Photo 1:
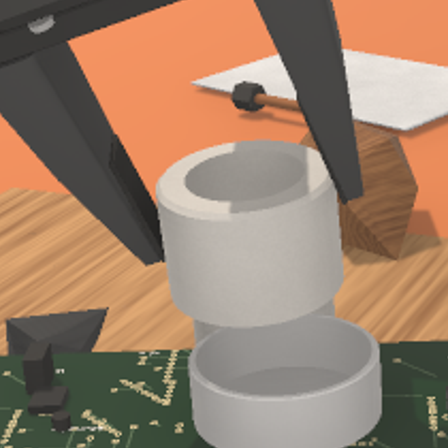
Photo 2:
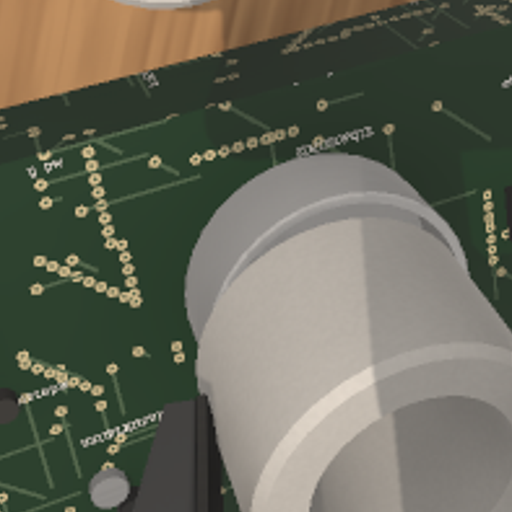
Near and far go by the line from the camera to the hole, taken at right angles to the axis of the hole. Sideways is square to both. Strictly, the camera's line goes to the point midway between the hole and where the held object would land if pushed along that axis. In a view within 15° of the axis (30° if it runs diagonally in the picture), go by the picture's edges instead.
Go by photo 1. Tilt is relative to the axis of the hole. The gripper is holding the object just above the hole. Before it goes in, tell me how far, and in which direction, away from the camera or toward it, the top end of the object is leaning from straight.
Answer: 5 degrees, toward the camera
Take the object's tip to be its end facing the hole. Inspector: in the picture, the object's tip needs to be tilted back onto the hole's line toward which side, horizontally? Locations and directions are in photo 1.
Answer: Left
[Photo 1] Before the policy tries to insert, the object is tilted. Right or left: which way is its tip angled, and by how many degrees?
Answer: Right, 2 degrees
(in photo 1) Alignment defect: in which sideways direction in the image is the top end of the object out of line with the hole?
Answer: Left
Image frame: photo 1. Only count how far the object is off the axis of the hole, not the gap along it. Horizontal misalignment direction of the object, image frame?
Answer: left
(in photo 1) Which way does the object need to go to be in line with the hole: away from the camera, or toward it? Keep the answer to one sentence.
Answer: It needs to go toward the camera.
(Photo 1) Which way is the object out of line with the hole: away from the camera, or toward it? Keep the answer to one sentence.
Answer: It is out of line away from the camera.
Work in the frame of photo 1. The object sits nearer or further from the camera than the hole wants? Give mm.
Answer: Further, 8.4 mm.
